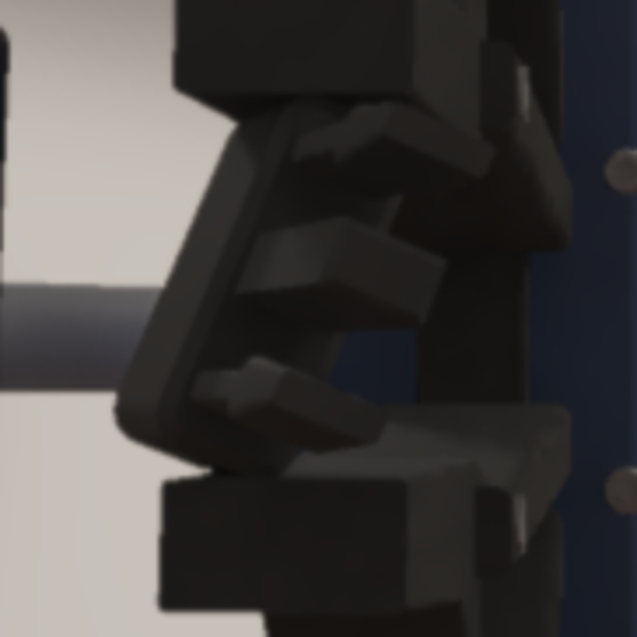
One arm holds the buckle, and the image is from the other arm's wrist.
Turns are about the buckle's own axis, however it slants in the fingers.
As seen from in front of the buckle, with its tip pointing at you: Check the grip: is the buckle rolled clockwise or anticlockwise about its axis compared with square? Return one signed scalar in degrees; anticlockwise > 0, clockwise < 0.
-21.8
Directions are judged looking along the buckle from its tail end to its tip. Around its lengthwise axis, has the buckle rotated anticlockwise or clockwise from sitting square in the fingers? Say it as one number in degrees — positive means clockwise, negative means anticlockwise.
-21.8
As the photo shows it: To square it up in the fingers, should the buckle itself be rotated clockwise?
No
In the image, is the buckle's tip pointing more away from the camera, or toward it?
Toward
